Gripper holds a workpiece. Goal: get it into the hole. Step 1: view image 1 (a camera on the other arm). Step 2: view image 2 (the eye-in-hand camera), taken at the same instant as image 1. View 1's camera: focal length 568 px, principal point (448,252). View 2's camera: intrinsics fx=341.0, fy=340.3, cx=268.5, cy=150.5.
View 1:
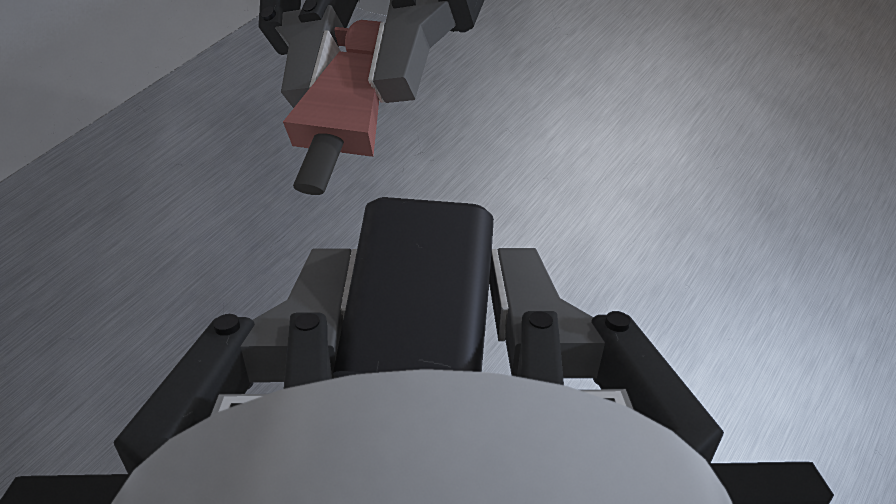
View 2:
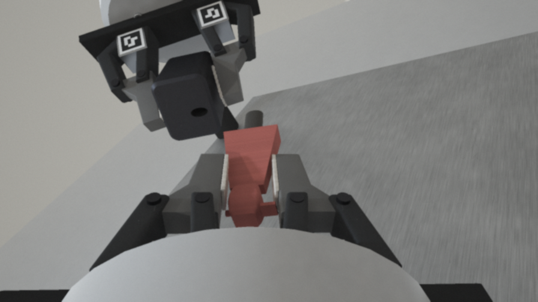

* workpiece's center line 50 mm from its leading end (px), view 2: (247,191)
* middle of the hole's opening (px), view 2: (199,112)
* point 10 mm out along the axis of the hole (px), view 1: (415,199)
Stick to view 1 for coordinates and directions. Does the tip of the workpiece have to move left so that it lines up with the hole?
no
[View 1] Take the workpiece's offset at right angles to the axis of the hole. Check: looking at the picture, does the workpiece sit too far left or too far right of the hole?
Too far left
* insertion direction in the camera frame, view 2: [-0.04, -0.55, 0.84]
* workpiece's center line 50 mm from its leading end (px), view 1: (361,59)
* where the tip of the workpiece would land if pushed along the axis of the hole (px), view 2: (254,103)
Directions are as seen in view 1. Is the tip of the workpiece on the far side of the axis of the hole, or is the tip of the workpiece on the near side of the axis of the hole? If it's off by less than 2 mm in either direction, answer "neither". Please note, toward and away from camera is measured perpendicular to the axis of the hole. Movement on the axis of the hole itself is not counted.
far side
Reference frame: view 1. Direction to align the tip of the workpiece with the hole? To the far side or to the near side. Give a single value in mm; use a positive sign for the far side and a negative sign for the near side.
-9.2
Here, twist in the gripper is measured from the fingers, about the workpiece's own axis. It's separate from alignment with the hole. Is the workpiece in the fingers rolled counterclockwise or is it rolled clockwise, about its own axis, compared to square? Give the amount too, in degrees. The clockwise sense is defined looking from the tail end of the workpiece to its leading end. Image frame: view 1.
counterclockwise, 13°
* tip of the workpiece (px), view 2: (254,114)
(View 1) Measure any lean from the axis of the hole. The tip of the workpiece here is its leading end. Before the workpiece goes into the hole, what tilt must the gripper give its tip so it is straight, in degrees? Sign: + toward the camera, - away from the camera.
-5°
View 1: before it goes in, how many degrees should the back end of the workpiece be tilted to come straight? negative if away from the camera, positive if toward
+5°
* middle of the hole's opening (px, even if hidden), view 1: (410,235)
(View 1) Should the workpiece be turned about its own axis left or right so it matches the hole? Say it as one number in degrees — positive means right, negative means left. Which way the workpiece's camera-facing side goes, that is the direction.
1
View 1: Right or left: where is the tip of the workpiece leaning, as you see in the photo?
left
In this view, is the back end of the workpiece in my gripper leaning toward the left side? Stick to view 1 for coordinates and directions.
No
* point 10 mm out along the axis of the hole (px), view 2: (196,121)
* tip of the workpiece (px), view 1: (308,189)
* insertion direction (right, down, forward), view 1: [-0.11, 0.91, -0.41]
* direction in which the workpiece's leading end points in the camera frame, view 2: [0.02, -0.65, 0.76]
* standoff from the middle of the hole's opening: 11.4 mm
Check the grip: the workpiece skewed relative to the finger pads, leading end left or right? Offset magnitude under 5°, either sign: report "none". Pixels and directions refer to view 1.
none
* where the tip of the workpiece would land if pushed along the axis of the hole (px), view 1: (298,228)
